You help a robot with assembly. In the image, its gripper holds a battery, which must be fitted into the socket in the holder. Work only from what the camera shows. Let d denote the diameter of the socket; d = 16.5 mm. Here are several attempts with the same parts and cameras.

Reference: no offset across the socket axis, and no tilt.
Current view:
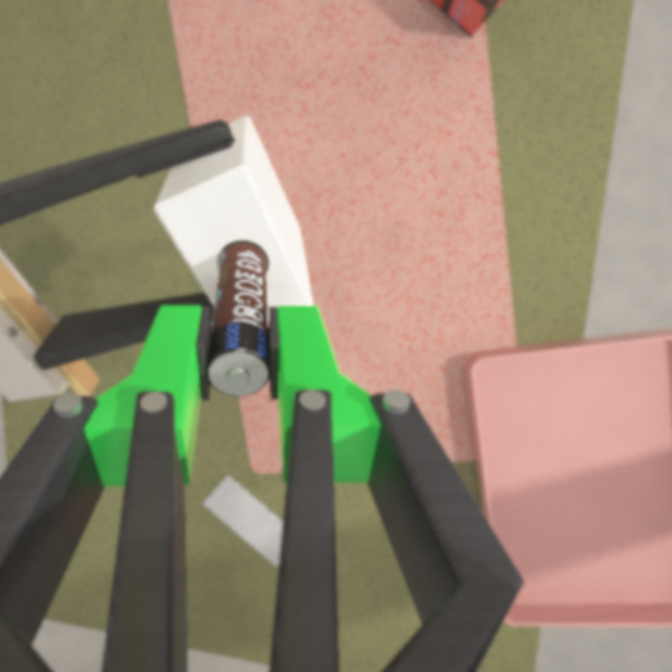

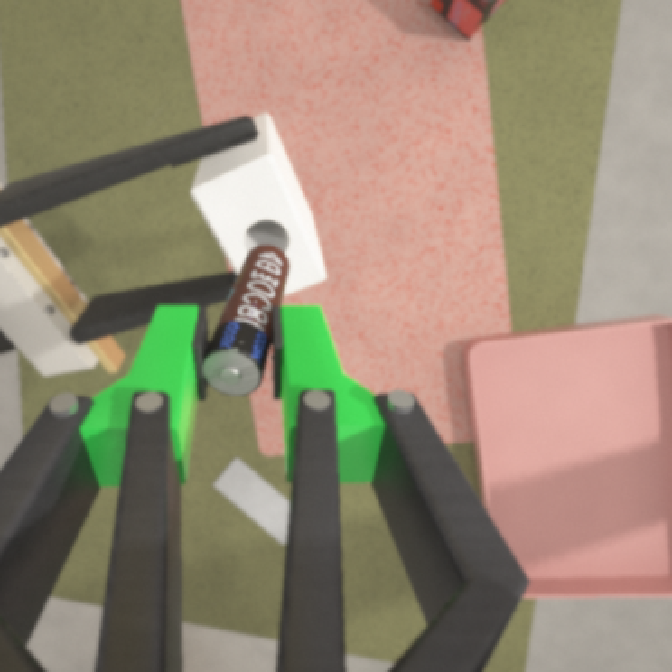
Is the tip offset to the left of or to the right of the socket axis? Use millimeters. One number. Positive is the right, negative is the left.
0.0
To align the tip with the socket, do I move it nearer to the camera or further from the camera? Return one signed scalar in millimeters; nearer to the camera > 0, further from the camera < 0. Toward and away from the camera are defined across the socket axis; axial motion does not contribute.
-3.9

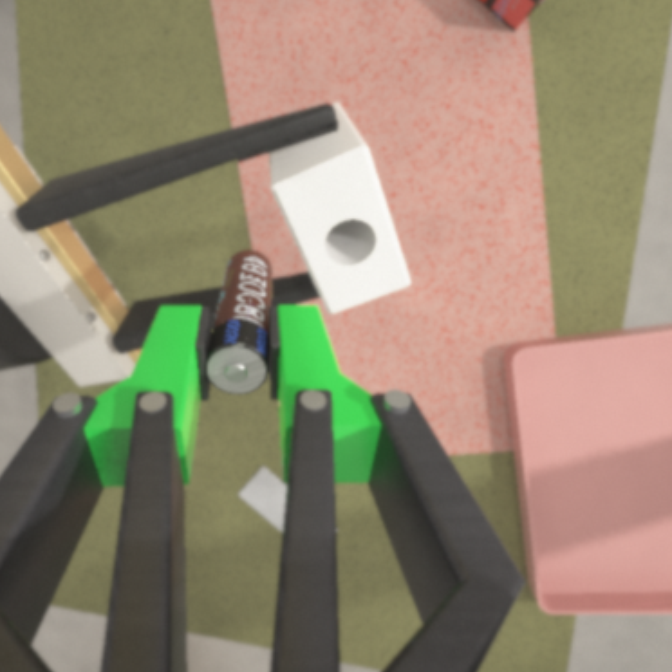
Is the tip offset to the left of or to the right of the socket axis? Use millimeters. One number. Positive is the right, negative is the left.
-32.5
